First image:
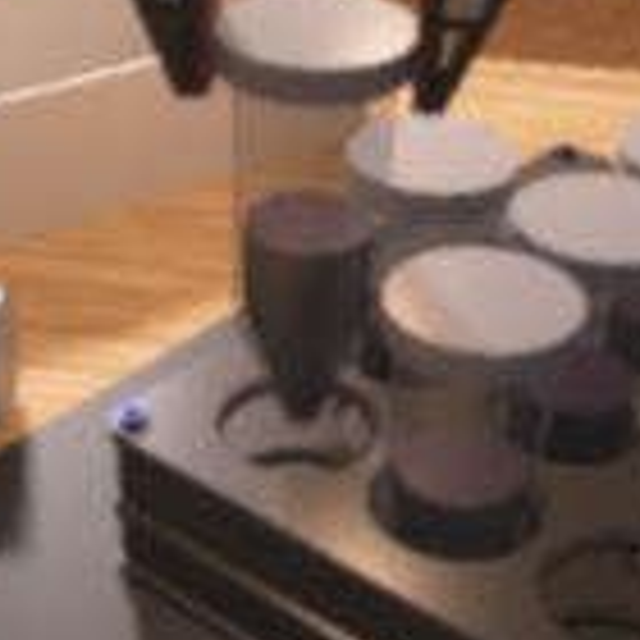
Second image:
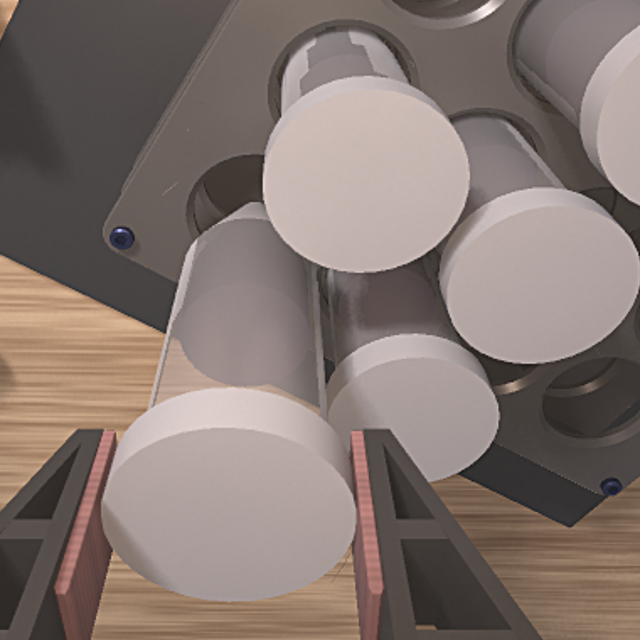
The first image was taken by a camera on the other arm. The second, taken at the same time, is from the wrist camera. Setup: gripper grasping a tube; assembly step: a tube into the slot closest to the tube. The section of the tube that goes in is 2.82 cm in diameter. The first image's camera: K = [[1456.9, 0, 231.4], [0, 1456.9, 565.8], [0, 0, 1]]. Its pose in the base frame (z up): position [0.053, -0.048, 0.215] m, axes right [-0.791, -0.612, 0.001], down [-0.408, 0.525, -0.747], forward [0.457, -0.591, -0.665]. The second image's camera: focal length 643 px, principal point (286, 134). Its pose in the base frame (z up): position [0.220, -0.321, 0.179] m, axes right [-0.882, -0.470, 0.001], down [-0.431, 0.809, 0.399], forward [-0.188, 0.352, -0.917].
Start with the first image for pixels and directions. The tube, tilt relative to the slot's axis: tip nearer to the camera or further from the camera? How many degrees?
0 degrees
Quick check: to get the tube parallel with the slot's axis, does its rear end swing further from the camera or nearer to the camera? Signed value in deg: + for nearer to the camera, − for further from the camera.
0
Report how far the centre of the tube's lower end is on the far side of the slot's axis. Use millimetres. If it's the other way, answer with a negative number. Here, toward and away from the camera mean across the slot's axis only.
1
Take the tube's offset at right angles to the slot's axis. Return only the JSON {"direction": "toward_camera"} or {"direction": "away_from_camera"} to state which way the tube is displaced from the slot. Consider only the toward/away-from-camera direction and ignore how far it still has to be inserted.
{"direction": "away_from_camera"}
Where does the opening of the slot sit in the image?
(301, 421)
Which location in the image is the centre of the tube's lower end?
(301, 417)
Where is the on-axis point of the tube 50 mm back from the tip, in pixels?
(310, 190)
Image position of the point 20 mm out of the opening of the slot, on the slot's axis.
(304, 337)
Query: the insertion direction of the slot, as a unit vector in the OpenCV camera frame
[0.00, 0.75, 0.66]
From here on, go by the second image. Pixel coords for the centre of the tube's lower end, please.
(255, 214)
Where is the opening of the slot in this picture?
(255, 217)
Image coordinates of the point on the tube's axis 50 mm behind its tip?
(242, 360)
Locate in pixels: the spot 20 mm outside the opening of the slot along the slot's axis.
(251, 265)
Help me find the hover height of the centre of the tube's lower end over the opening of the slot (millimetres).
0 mm
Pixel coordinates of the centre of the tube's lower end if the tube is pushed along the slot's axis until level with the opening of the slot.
(255, 214)
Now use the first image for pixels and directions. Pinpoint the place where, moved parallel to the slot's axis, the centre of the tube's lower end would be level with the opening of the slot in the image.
(301, 418)
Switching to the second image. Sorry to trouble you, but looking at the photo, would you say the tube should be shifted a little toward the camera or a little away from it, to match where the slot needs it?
away
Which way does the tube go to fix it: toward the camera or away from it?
Away from the camera, 1 mm.
